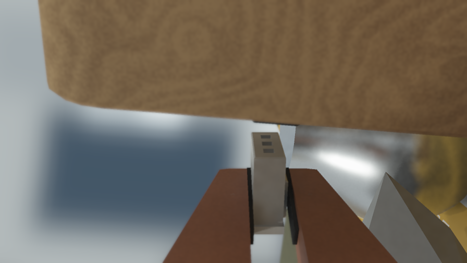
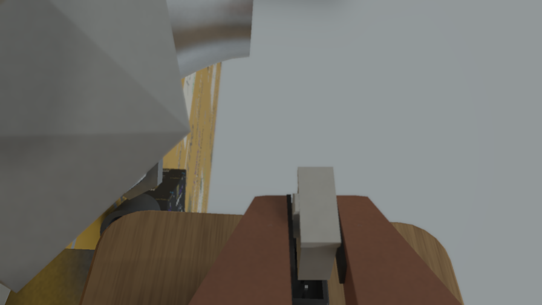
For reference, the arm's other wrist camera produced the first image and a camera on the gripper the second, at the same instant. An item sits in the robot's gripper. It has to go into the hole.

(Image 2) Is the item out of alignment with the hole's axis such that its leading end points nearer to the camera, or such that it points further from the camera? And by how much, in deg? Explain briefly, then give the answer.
Leading end at x=311, y=247
10 mm back along its center line: x=314, y=224
If it were straight, that would be at x=318, y=220
The difference has a component of 4.1 px nearer to the camera
At about 3.92 px/mm, that's 4.1 / 3.92 = 1.0 mm
Its rear end leans asin(1.0 / 10) = 6° that way, so its leading end points further from the camera
=> Further, 6°

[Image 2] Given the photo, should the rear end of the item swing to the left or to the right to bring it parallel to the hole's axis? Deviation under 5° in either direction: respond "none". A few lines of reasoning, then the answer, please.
Leading end at x=311, y=247
10 mm back along its center line: x=314, y=224
If it were straight, that would be at x=318, y=220
The difference has a component of 2.9 px to the left
At about 4.9 px/mm, that's 2.9 / 4.9 = 0.6 mm
Its rear end leans asin(0.6 / 10) = 3° that way, so its leading end points to the right
=> none

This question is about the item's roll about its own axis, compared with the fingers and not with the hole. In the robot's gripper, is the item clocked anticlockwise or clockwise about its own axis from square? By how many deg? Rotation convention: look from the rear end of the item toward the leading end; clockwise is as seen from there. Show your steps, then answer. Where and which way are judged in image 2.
Across its leading end, its midline runs from x=296, y=247 to x=326, y=247
Square in the fingers, that would run from x=296, y=247 to x=326, y=247
So it's rolled about 0°
=> 0°

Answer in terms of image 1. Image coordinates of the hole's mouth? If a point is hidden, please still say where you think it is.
x=271, y=107

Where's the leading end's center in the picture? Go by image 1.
x=267, y=143

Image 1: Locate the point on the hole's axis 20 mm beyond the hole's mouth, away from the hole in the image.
x=261, y=186

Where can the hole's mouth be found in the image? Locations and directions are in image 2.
x=306, y=267

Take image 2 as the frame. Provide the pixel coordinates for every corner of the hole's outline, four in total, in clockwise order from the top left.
x=290, y=237, x=318, y=239, x=323, y=299, x=292, y=298

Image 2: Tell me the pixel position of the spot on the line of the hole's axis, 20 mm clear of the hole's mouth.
x=319, y=216

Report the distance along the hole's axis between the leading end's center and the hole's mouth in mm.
8.7 mm

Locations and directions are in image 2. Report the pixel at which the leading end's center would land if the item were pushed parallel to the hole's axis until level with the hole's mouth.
x=306, y=267

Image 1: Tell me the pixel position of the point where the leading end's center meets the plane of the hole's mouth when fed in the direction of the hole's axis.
x=272, y=107
